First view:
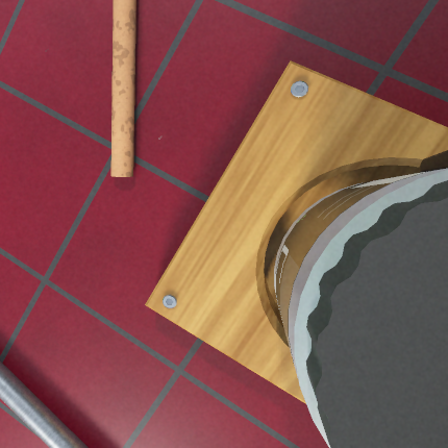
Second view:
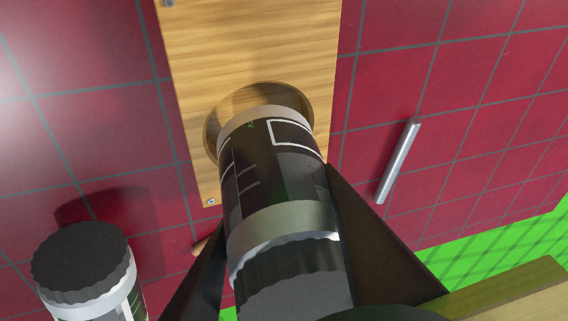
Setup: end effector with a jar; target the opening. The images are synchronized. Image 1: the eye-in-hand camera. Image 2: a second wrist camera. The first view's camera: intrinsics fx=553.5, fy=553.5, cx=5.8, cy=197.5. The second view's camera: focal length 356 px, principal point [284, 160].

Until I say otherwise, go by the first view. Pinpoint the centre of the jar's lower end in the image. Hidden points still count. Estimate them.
[386, 282]

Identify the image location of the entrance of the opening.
[388, 278]

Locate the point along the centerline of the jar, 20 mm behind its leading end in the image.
[408, 295]

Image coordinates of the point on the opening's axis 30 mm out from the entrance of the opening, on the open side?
[419, 315]

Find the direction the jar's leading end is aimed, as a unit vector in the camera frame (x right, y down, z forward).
[0.40, 0.01, 0.91]

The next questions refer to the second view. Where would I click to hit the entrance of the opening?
[260, 132]

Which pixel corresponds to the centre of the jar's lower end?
[264, 142]

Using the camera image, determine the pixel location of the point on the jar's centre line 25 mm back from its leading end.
[273, 176]

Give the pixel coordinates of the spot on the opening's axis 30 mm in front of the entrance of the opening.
[277, 169]

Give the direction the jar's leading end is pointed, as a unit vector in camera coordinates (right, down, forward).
[-0.20, -0.69, 0.70]

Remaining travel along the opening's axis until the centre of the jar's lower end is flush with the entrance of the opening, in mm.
6.3 mm

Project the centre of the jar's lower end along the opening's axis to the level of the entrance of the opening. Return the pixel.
[261, 135]

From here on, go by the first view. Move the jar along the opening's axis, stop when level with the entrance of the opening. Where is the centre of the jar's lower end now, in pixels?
[381, 276]

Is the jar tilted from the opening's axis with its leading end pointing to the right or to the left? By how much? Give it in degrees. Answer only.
0 deg

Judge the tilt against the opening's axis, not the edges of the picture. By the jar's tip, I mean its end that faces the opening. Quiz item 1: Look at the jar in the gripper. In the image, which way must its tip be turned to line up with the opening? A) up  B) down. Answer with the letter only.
A

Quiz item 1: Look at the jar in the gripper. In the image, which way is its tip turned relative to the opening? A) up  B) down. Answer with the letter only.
B

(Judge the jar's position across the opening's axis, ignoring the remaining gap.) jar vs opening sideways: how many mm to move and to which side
1.5 mm, right

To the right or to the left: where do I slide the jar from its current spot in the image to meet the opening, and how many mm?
To the right, 1.5 mm

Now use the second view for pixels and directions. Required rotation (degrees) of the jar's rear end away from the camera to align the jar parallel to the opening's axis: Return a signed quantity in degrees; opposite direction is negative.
-1
